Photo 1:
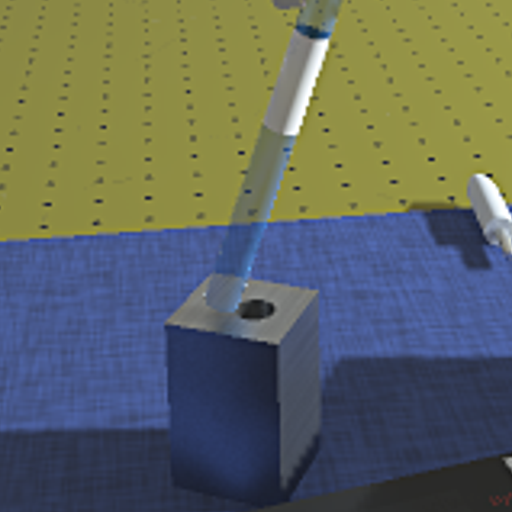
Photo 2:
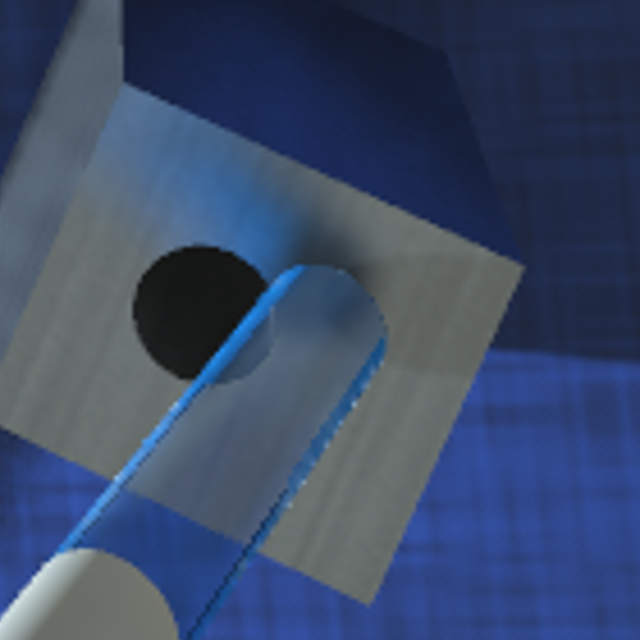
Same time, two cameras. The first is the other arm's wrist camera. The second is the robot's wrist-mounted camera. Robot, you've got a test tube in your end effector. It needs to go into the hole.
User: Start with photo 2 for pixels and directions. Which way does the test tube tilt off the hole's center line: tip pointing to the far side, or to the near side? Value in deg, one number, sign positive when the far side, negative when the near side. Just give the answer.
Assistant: 5
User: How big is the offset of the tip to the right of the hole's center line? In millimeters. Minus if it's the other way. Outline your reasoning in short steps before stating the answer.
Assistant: Tip at (328, 321), hole at (205, 315)
Gap along the axis ≈ 2.7 mm
Pushed straight in, it lands at (325, 304)
Its miss has a component of 120.8 px right
Scale that way ≈ 14.69 px/mm
Offset = 120.8 / 14.69 = 8.2 mm
So: 8.2
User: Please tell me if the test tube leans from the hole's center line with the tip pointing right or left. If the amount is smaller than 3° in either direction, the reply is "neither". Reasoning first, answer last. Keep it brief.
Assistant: Tip at (328, 321)
30 mm back along its center line: (200, 496)
If it were straight, that would be at (370, 541)
The difference has a component of 162.5 px left
At about 17.49 px/mm, that's 162.5 / 17.49 = 9.3 mm
Its rear end leans asin(9.3 / 30) = 18° that way, so its tip points right
So: right
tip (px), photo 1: (220, 303)
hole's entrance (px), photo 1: (254, 309)
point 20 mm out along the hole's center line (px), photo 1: (252, 233)
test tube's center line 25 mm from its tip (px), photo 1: (251, 212)
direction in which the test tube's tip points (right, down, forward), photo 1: [-0.31, 0.92, 0.25]
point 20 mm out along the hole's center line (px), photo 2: (217, 449)
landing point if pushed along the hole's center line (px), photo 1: (220, 313)
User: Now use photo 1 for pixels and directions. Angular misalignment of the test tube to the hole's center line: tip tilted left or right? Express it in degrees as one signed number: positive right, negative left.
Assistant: -18
